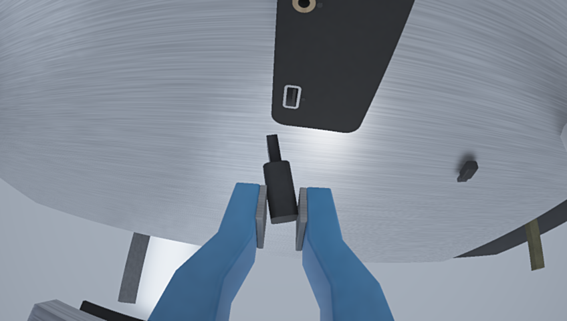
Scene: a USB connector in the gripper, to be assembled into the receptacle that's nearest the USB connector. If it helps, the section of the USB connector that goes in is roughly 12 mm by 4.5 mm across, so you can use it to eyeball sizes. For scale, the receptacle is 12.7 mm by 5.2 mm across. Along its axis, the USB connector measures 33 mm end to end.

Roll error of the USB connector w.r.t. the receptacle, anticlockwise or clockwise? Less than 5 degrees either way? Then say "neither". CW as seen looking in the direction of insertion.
neither

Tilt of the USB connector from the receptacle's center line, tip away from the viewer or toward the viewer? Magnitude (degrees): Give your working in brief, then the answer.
If it were straight, the USB connector would be seen about 55° from end-on
It's seen about 62° from end-on
Its tail end leans 62 - 55 = 7° away from the viewer, so its tip points toward the viewer
Final answer: 7 degrees toward

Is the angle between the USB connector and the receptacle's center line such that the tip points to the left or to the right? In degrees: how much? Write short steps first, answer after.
Tip at [271, 141]
30 mm back along its center line: [283, 211]
If it were straight, that would be at [261, 208]
The difference has a component of 21.6 px to the right
At about 2.7 px/mm, that's 21.6 / 2.7 = 8.0 mm
Its tail end leans asin(8.0 / 30) = 15° that way, so its tip points to the left
Final answer: 15 degrees left

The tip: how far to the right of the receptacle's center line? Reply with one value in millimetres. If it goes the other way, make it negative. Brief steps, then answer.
Tip at [271, 141], receptacle at [291, 97]
Gap along the axis ≈ 24.1 mm
Pushed straight in, it lands at [278, 99]
Its miss has a component of 12.9 px to the left
Scale that way ≈ 2.14 px/mm
Offset = 12.9 / 2.14 = 6.0 mm
Final answer: -6.0

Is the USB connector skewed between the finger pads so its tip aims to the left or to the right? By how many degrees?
12 degrees left

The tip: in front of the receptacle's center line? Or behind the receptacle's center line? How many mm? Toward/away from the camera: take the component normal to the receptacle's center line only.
2.9 mm behind

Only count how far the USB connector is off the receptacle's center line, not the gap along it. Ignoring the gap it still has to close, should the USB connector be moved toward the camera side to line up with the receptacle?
Yes
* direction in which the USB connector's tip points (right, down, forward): [-0.15, -0.91, 0.39]
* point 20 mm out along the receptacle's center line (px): [287, 131]
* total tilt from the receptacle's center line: 17 degrees
